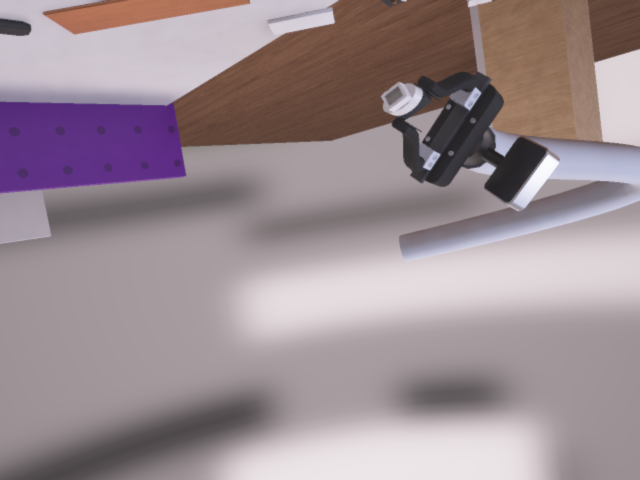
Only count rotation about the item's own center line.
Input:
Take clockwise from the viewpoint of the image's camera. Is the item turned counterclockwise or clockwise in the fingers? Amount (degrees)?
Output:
Clockwise, 27.2°
